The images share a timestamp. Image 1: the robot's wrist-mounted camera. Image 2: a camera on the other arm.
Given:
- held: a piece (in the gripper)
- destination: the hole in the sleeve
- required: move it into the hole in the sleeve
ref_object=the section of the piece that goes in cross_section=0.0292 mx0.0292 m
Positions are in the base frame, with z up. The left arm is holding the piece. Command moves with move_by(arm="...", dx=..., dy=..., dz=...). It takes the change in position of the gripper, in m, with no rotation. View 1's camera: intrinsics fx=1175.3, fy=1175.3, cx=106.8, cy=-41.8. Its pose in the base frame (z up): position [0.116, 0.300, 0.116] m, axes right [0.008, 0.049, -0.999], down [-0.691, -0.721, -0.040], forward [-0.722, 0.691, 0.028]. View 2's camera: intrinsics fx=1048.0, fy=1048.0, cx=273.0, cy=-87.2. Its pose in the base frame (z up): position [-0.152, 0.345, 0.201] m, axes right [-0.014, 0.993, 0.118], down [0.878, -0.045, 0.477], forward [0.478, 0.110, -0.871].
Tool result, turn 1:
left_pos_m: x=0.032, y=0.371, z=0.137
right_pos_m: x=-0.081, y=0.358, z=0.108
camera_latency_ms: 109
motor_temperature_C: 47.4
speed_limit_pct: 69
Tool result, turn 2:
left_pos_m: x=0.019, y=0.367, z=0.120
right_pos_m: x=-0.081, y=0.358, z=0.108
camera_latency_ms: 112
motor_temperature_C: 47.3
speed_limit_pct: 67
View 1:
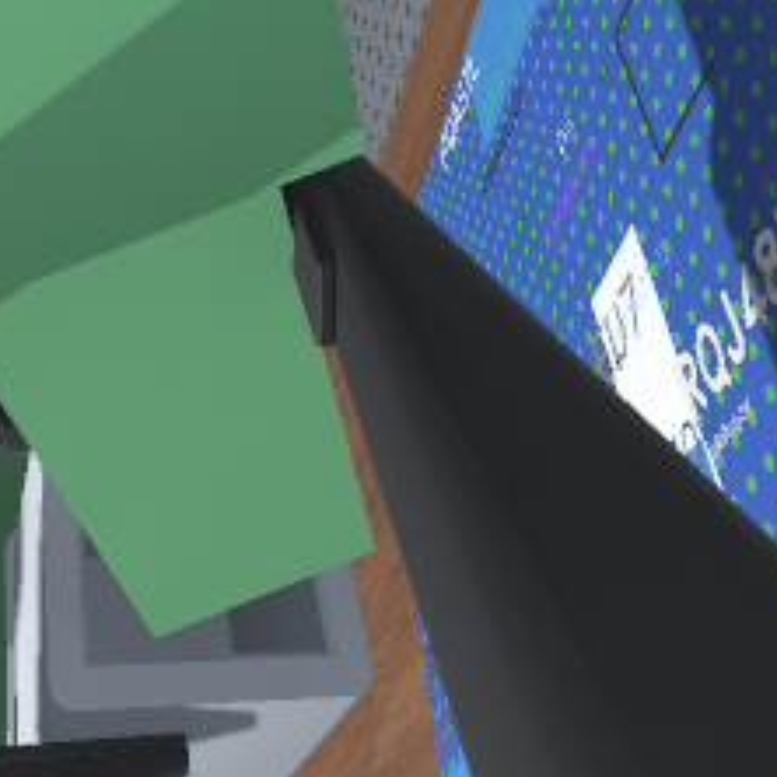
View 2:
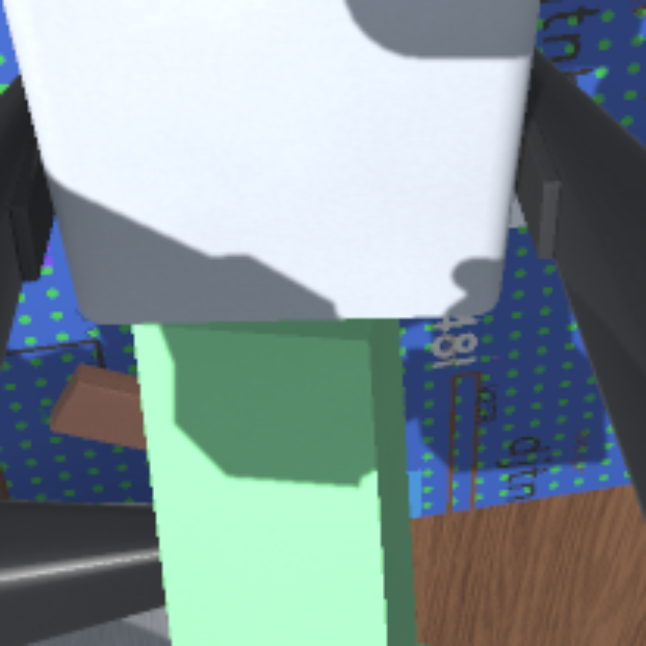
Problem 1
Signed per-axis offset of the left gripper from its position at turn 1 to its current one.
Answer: x=-0.013, y=-0.004, z=-0.017
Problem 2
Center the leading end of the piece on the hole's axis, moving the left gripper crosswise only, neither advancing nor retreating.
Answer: move_by(arm="left", dx=0.000, dy=0.002, dz=0.000)
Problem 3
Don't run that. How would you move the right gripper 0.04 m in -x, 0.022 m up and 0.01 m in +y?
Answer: move_by(arm="right", dx=-0.040, dy=0.010, dz=0.022)
